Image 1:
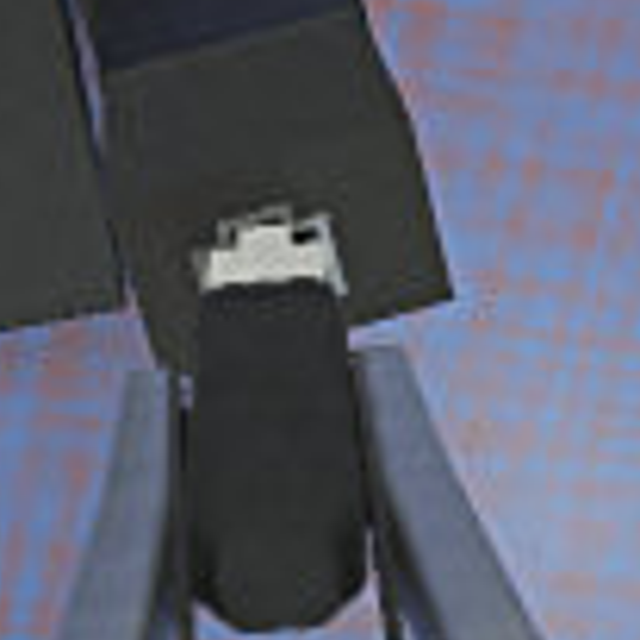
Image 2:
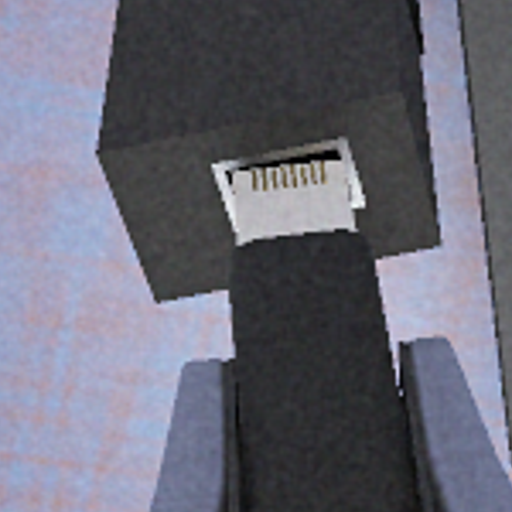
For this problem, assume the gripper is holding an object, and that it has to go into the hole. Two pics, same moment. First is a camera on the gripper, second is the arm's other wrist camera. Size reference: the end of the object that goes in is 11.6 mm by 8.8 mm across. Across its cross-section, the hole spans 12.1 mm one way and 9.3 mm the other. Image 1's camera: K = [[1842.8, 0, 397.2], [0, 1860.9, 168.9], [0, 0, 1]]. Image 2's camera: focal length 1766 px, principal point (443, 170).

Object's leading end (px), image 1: (269, 275)
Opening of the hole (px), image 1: (268, 273)
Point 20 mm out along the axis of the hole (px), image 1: (288, 362)
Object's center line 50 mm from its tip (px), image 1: (276, 544)
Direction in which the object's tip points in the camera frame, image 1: [-0.08, -0.36, 0.93]
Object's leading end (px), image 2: (289, 189)
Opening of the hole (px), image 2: (289, 185)
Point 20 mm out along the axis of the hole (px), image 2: (290, 312)
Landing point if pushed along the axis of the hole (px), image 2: (289, 185)
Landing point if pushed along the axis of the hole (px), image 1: (268, 272)

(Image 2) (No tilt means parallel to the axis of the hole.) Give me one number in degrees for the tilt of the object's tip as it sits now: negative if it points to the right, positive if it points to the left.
+5°

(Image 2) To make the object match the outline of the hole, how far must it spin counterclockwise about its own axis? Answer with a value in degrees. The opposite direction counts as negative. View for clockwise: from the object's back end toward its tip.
10

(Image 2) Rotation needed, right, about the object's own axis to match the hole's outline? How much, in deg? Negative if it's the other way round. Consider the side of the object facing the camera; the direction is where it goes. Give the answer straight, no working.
-10
